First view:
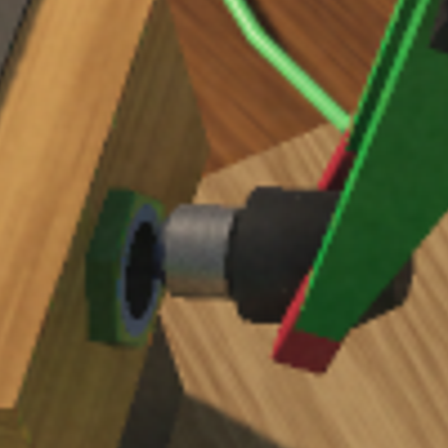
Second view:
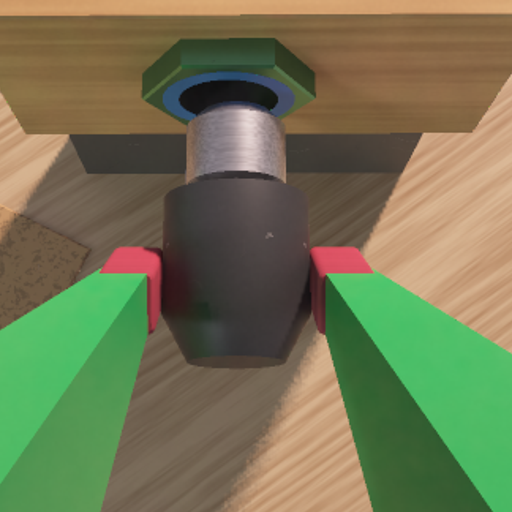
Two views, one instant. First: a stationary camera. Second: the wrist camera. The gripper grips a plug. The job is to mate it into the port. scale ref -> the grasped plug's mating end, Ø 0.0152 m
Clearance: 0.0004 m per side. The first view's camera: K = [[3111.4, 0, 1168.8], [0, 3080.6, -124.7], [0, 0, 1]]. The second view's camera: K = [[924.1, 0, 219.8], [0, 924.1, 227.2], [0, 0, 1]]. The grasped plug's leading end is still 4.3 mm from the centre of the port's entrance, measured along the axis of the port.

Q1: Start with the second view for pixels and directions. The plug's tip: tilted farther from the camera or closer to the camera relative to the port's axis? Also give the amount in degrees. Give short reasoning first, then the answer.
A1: If it were straight, the plug would be seen about 67° from end-on
It's seen about 67° from end-on
Its rear end leans 67 - 67 = 0°
So: 0 degrees
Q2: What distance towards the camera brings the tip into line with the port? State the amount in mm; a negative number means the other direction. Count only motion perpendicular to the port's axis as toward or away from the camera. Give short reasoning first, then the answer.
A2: The second view: tip at (235, 115), port at (228, 100)
The first view: tip at (165, 249), port at (141, 270)
Let g be the gap along the axis, d the offset away from the second view's camera, and s the offset to the right in the second view
s ≈ 1.2 mm
In the second view it looks 2.2 mm out along the axis: 0.92 g + 0.4 d = 2.2
In the first view it looks -3.4 mm across the axis (down is positive): 0.58 d - 0.81 s = -3.4
Solving: g = 4.2 mm, d = -4.2 mm
So: -4.2
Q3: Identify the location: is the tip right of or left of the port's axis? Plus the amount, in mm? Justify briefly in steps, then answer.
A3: Tip at (235, 115), port at (228, 100)
Gap along the axis ≈ 4.3 mm
Pushed straight in, it lands at (235, 89)
Its miss has a component of 7.4 px right
Scale that way ≈ 6.32 px/mm
Offset = 7.4 / 6.32 = 1.2 mm
So: Right, 1.2 mm
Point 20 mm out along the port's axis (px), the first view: (266, 276)
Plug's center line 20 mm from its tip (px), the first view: (290, 256)
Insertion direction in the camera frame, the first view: [-1.00, -0.05, -0.01]
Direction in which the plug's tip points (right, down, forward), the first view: [-1.00, -0.05, -0.01]
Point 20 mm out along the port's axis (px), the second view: (228, 220)
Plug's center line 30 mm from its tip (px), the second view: (236, 306)
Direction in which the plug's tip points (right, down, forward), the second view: [0.00, -0.96, 0.27]
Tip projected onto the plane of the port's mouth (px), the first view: (138, 248)
